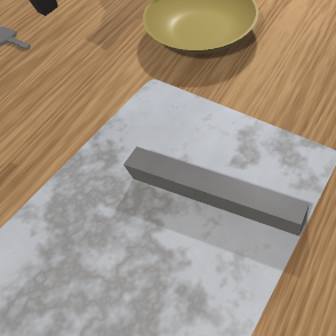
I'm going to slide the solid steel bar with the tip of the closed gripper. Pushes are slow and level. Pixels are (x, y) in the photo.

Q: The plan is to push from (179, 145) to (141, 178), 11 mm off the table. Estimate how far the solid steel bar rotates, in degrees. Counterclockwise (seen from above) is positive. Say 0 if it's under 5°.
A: 18
